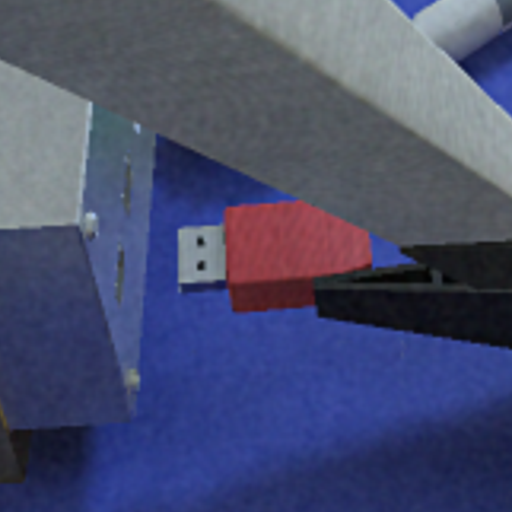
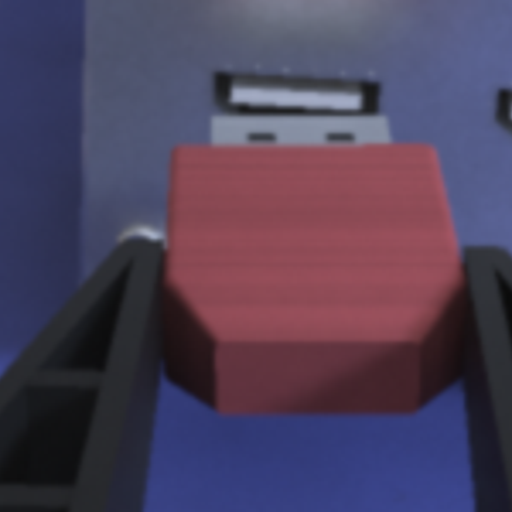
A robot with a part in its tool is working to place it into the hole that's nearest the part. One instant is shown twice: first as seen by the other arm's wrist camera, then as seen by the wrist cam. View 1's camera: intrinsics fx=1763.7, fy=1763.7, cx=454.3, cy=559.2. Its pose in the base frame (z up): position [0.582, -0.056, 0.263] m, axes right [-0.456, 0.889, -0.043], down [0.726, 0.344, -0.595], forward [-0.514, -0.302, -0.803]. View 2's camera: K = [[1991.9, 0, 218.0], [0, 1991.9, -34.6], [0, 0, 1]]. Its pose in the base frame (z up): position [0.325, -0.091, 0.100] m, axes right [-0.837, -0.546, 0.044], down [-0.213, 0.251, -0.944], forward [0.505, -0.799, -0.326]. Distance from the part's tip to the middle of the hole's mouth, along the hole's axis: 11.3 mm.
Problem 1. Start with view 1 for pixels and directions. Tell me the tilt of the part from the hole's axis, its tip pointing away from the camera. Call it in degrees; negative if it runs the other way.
-3

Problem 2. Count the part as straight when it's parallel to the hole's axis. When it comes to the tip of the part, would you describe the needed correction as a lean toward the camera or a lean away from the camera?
Away

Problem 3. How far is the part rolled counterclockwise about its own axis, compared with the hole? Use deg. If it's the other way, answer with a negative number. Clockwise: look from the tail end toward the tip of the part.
+3

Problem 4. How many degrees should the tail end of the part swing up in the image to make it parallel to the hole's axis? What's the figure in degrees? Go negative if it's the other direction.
-1

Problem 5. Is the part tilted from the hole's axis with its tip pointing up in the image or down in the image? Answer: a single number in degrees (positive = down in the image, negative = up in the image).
+1

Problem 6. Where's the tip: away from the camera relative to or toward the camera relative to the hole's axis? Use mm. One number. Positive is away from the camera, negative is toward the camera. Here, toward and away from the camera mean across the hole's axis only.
-0.8

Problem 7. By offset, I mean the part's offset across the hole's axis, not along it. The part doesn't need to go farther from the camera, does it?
Yes, it does.
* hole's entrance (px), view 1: (120, 275)
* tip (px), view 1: (179, 264)
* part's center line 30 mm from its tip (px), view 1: (340, 250)
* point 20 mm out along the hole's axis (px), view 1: (227, 268)
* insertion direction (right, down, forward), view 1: [-1.00, 0.07, 0.00]
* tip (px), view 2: (298, 140)
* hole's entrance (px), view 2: (295, 102)
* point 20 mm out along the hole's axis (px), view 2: (291, 203)
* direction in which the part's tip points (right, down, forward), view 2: [0.00, -0.35, 0.94]
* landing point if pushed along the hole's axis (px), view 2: (300, 86)
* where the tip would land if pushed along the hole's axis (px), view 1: (118, 268)

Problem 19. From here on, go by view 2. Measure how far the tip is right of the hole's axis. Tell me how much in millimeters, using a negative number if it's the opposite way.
+0.3
